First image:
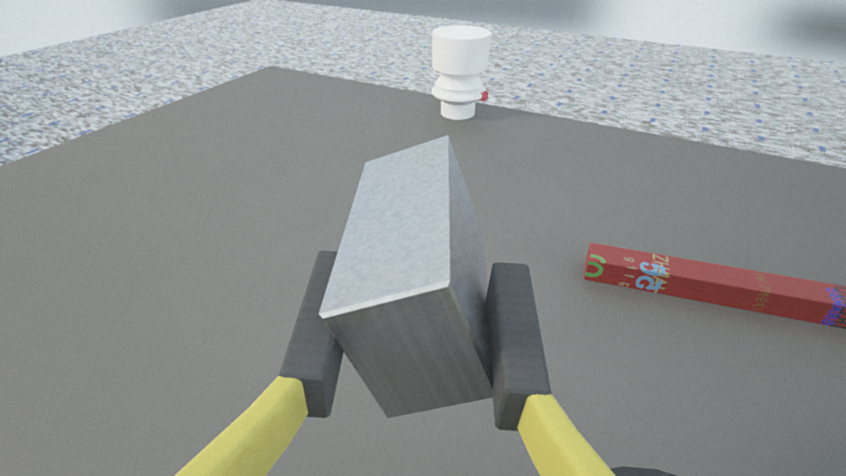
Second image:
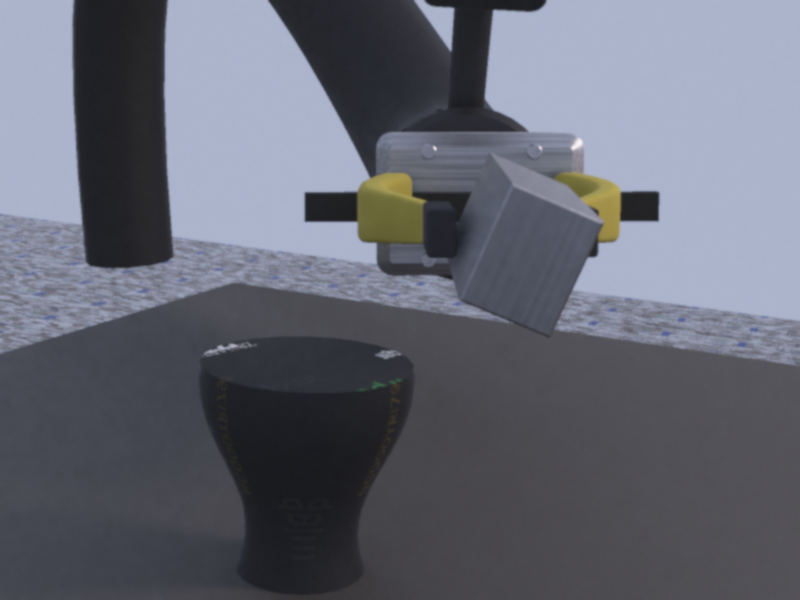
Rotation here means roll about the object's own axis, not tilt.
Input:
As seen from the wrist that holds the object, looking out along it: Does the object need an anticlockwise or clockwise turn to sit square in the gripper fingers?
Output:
Clockwise
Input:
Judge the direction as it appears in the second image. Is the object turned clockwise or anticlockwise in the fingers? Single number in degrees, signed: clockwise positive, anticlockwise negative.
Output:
23
